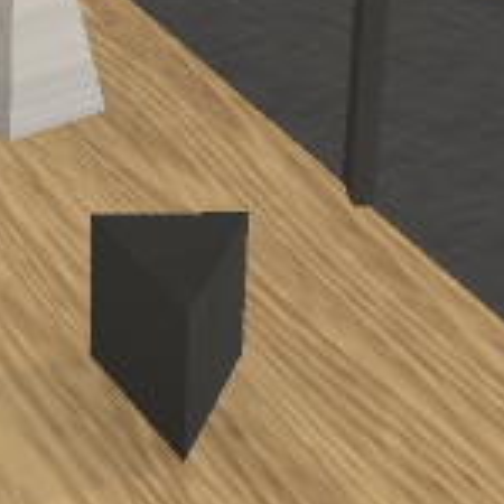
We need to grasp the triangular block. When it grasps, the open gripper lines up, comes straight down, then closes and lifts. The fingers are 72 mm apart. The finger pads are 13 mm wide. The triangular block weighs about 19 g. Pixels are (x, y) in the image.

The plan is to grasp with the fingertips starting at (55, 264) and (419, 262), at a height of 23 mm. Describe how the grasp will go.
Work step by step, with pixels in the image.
Way in: clear.
The fingers overlap it by 8 mm from their tips.
Width at the pads: 29 mm
Once gripped, the pads press on it head-on.
Weight: about 19 g
Center of mass: (173, 317), 11 mm horizontally from the middle of where it's gripped
The pads can hold that.
Answer: It's held firmly, and lifts cleanly.
